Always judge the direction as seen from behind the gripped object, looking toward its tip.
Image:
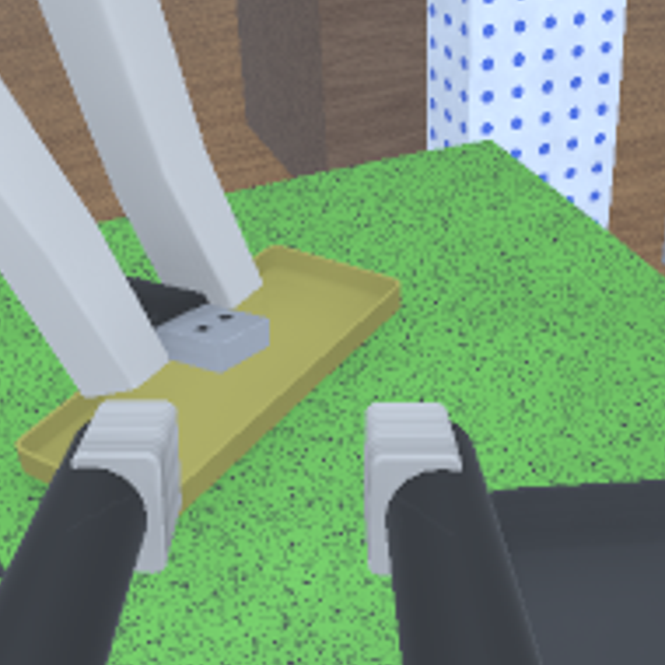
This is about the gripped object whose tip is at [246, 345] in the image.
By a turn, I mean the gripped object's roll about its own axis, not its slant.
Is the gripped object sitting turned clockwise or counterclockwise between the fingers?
counterclockwise
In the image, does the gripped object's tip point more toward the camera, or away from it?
toward
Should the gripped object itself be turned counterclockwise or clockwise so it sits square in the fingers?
clockwise
